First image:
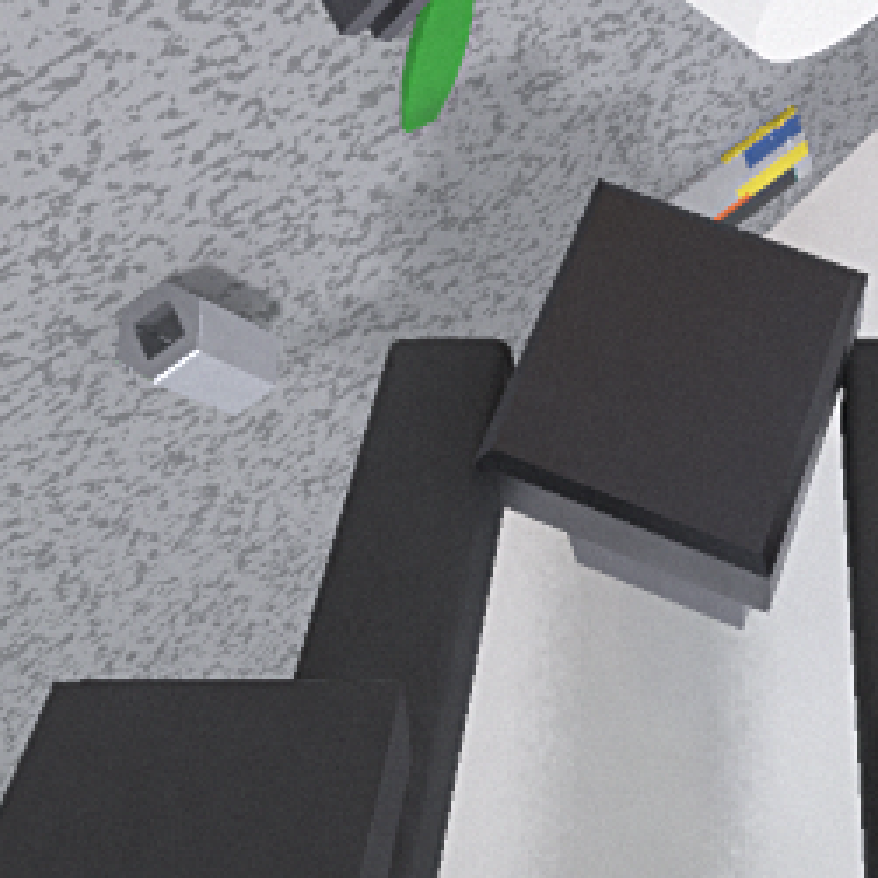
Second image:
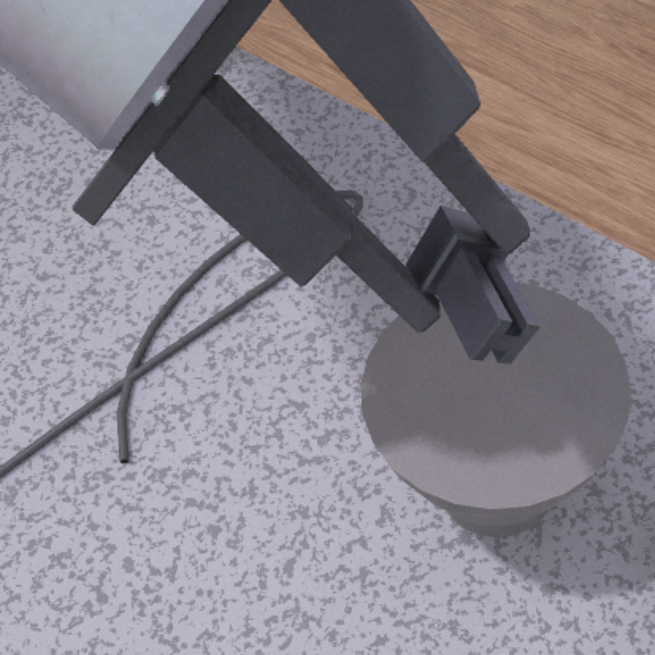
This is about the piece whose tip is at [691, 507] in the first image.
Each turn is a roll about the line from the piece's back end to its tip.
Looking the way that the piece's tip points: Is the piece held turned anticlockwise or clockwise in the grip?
Clockwise

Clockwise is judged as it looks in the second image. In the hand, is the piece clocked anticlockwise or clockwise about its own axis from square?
Anticlockwise

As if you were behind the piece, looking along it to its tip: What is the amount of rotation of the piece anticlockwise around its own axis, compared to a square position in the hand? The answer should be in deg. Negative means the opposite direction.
-20

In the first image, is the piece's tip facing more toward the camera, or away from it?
Away
